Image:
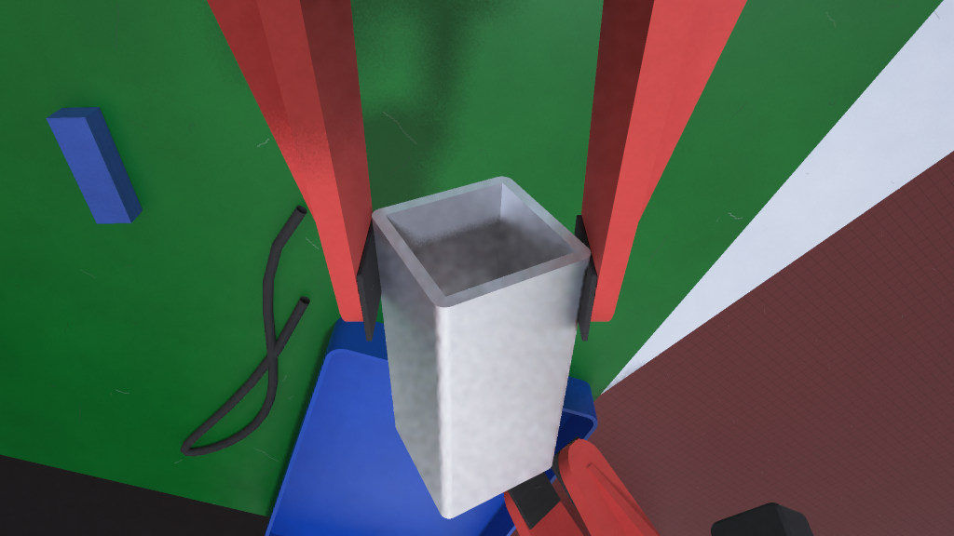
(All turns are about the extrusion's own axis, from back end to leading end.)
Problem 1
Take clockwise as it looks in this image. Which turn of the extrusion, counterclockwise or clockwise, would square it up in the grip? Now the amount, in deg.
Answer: 29 deg clockwise
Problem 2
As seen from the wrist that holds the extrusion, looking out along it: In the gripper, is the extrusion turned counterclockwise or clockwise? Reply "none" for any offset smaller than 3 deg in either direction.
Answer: Counterclockwise
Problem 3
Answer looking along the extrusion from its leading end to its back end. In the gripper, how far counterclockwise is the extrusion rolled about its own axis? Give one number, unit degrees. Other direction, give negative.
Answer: -29
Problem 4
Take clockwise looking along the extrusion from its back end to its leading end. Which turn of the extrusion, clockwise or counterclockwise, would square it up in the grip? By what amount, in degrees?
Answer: 29 deg clockwise
